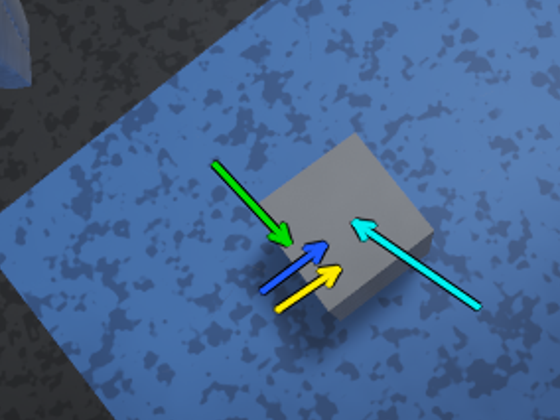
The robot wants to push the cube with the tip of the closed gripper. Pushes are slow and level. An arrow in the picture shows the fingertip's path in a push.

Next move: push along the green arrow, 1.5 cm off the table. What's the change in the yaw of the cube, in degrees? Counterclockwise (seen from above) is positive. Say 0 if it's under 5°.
34
